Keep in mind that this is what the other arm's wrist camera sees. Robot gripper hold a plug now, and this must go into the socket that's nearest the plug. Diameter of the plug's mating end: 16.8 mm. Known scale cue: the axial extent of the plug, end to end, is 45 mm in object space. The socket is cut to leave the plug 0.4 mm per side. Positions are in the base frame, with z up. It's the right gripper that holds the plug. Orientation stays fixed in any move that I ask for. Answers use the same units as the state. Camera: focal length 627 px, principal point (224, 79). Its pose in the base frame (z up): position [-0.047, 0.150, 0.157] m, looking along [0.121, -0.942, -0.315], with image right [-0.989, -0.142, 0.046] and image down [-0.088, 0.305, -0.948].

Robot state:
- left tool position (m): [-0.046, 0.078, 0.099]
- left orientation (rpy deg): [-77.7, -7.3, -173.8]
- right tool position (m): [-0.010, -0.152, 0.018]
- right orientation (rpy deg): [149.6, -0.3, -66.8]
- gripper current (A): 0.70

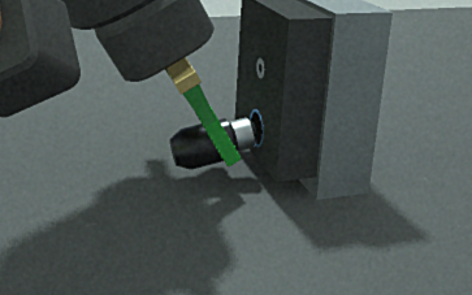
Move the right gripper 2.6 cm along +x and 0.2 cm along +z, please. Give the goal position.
[0.016, -0.152, 0.020]
